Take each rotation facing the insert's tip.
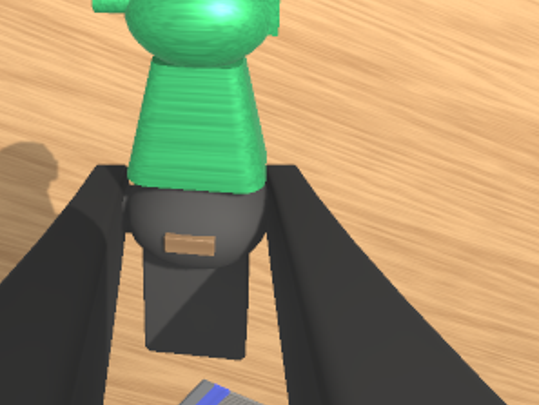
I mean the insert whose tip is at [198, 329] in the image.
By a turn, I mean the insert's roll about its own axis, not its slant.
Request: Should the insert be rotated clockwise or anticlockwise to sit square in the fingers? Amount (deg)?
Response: 7° clockwise
